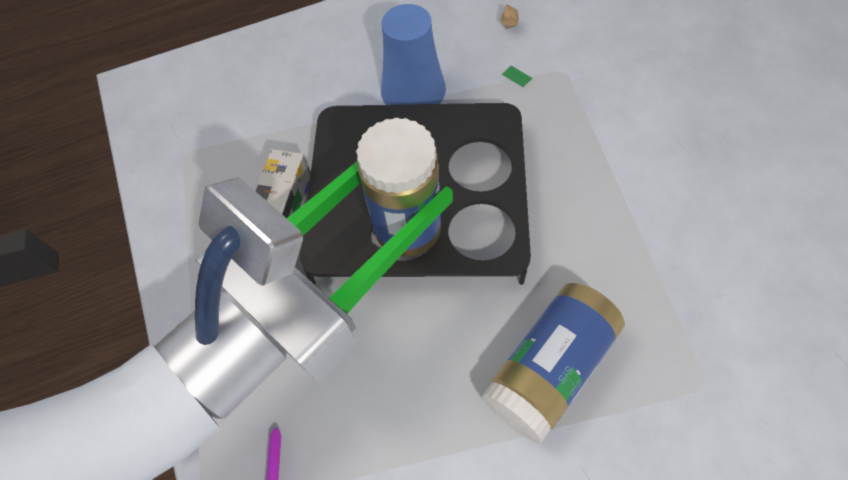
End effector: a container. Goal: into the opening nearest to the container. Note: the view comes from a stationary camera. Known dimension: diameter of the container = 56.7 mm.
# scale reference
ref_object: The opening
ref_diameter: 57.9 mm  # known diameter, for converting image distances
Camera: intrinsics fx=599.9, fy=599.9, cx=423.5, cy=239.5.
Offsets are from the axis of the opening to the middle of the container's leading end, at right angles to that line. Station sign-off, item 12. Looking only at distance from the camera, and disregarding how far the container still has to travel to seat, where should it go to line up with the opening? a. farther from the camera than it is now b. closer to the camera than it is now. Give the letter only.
a
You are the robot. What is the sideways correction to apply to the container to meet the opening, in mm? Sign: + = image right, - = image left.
-4 mm
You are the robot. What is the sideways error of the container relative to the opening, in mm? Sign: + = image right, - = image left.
+4 mm
